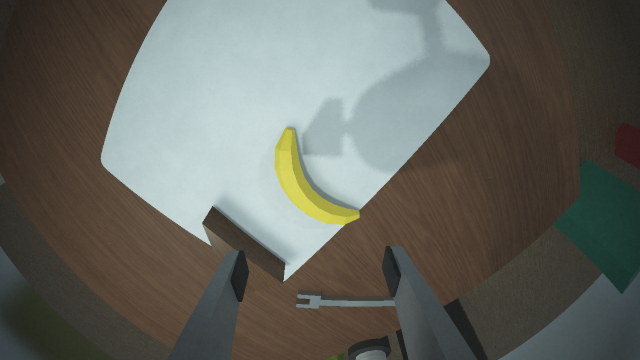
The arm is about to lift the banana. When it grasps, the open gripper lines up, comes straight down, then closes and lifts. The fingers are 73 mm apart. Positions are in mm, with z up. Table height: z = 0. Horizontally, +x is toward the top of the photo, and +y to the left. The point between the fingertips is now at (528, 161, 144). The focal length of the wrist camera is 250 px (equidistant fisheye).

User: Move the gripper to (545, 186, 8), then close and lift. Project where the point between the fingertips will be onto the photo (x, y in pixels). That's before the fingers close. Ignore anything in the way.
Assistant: (286, 148)

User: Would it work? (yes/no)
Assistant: yes
